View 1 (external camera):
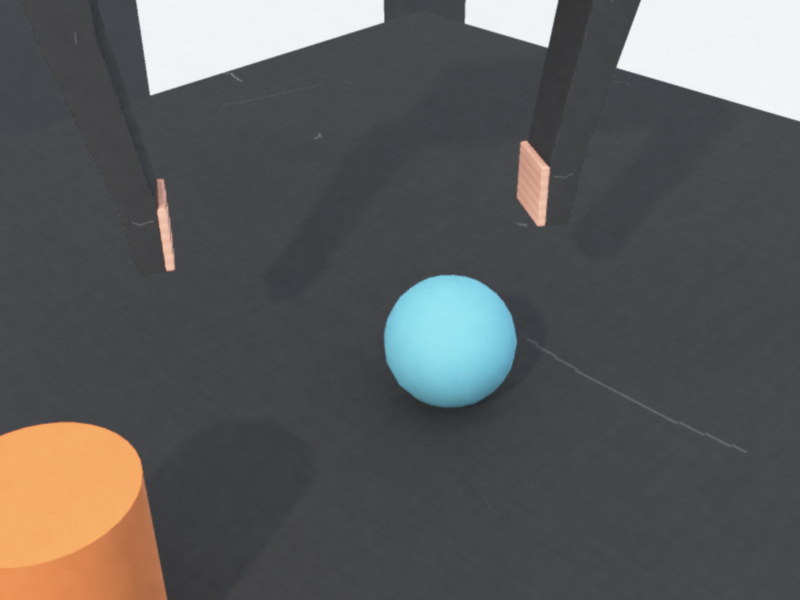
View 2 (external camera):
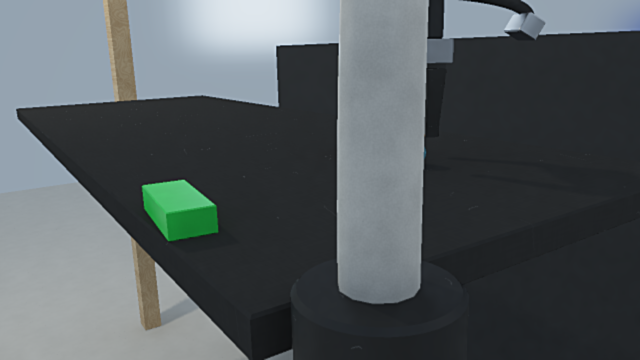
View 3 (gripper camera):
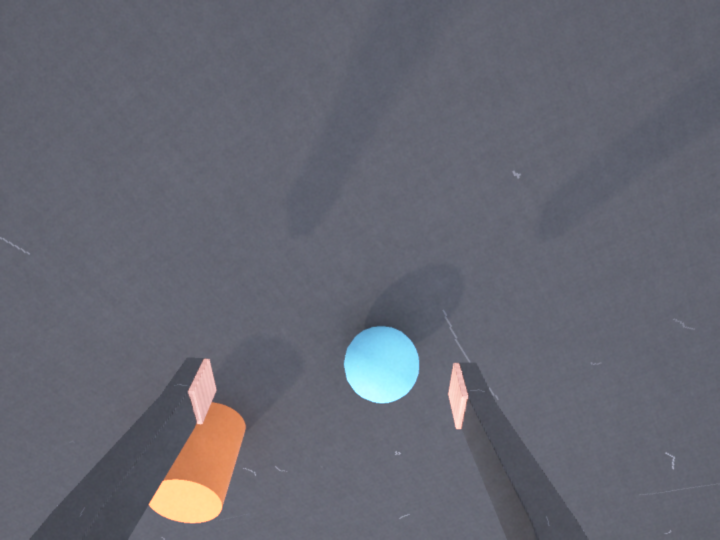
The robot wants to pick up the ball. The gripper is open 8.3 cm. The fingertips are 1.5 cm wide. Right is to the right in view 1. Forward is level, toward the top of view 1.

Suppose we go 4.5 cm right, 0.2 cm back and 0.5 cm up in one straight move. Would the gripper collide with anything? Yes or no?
No
